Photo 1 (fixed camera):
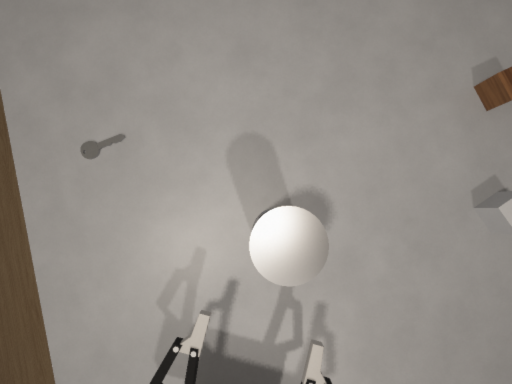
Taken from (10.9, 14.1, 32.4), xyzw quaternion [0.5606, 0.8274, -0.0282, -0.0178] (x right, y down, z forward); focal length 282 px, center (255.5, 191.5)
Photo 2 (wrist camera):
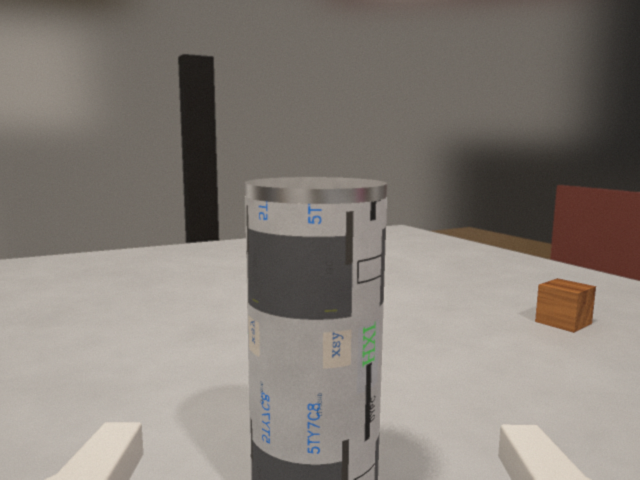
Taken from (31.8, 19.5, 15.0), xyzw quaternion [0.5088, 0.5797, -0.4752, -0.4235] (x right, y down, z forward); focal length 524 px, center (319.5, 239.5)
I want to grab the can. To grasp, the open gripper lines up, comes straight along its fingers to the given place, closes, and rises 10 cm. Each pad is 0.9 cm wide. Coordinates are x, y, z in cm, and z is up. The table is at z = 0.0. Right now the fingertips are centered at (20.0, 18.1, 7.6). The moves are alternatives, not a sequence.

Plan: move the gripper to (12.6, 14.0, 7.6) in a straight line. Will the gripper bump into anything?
Yes.

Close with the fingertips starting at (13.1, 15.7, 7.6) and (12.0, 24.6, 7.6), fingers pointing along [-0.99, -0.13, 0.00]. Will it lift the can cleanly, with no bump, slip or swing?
No.

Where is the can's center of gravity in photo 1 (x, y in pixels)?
(280, 236)
